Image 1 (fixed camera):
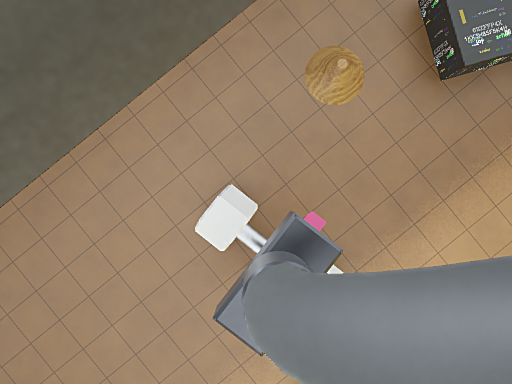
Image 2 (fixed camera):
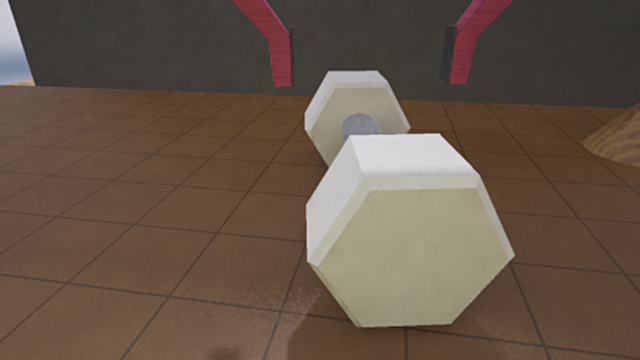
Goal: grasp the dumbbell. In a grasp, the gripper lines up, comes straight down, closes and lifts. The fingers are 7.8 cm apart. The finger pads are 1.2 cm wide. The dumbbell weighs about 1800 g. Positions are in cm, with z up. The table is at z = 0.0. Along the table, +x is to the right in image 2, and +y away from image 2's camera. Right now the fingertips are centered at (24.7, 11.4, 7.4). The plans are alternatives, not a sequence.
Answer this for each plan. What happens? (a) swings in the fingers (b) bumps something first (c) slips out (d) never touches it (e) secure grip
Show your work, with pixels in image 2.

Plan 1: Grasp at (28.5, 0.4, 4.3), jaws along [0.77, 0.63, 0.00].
Open fingertips: (460, 326) and (583, 218)
Their height above the table: 4.3 cm
Way in: clear.
Between the pads: nothing. They close 0.8 cm to the side of it.
Answer: d

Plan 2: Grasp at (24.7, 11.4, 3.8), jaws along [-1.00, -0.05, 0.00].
Open fingertips: (296, 148) and (434, 145)
Their height above the table: 3.8 cm
Way in: clear.
The fingers overlap it by 0.6 cm from their tips.
They meet a corner or a slope.
That's too steep for friction to hold.
Answer: c
